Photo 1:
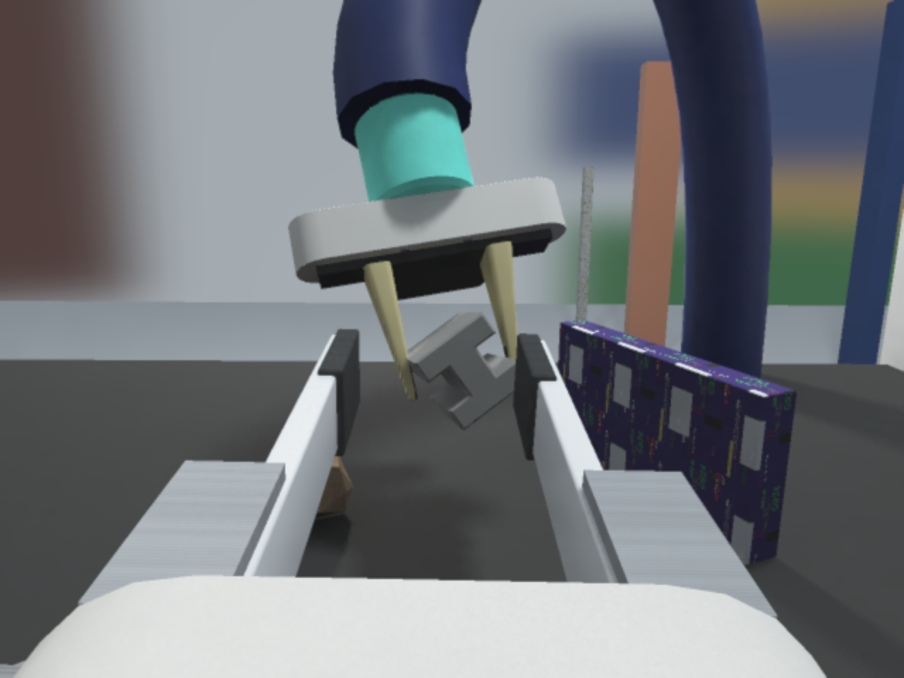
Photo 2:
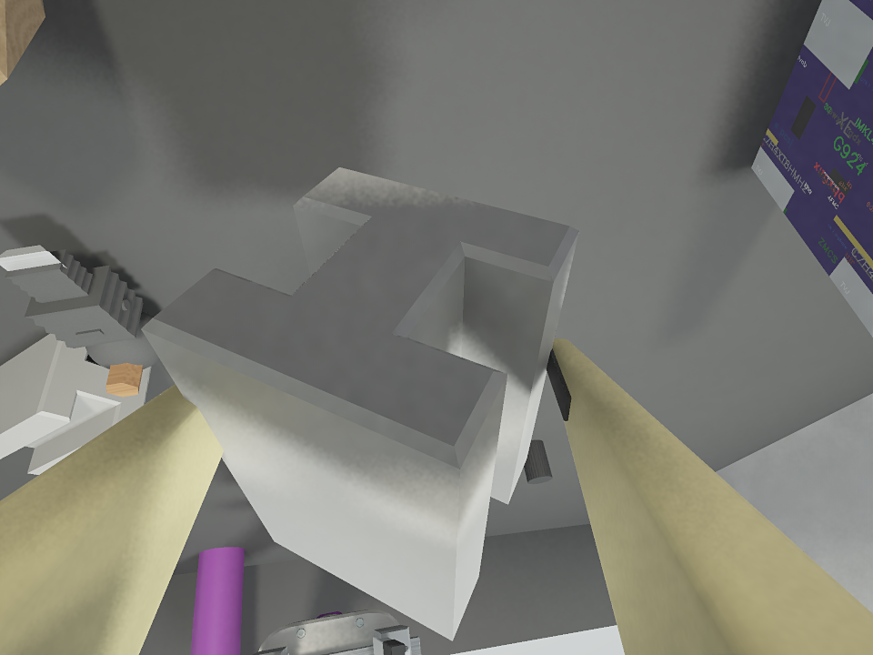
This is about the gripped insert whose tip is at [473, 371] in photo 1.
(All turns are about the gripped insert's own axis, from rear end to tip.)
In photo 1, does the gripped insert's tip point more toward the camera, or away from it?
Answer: toward

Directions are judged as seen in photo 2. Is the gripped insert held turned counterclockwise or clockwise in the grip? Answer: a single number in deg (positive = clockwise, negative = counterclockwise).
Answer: 26.1

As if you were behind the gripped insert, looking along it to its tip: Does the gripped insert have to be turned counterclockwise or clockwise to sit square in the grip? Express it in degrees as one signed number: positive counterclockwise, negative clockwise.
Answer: 26.1

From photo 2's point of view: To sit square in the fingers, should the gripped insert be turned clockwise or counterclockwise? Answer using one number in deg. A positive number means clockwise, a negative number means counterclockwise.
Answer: -26.1
